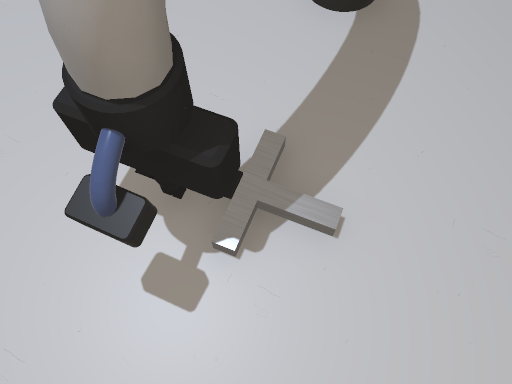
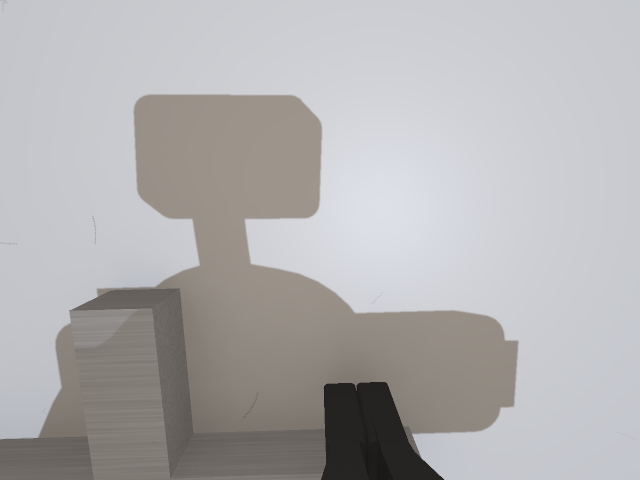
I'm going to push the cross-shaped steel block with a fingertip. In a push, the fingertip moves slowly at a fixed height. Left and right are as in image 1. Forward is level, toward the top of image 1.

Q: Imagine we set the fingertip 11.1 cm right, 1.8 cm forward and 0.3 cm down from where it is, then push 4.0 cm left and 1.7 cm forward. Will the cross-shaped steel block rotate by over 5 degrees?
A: Yes
